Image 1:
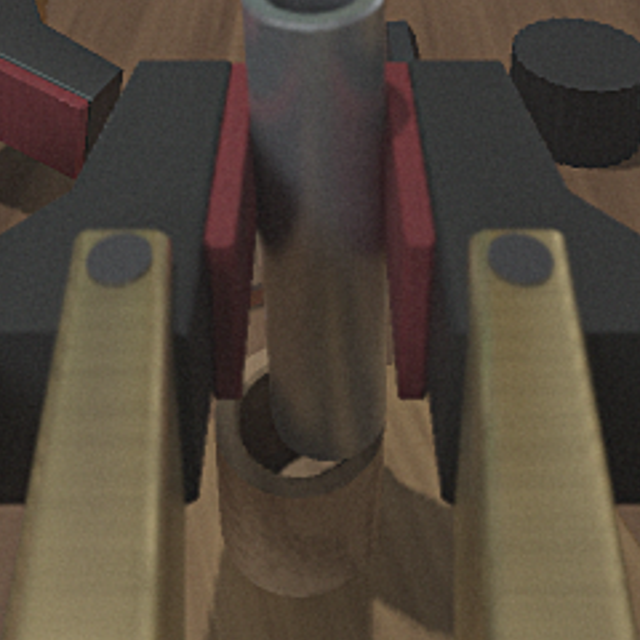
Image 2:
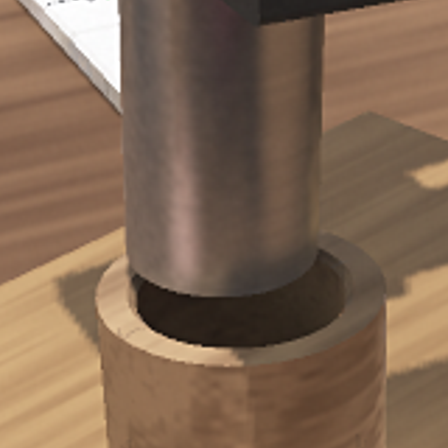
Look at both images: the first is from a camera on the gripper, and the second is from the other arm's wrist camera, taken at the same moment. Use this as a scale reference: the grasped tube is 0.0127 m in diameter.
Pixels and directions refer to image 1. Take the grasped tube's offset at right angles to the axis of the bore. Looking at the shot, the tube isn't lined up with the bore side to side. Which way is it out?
Right
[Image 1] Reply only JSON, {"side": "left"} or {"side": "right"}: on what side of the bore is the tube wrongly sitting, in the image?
{"side": "right"}
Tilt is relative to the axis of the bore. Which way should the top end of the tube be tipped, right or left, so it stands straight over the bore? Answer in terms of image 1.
It should be tipped right.
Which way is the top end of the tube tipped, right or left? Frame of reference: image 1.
It's tipped left.
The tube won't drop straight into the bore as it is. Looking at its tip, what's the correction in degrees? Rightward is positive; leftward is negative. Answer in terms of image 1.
-2°
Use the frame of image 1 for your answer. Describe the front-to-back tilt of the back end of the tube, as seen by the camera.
Leaning toward the camera
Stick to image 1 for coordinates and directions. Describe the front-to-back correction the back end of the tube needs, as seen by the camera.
Leaning away from the camera
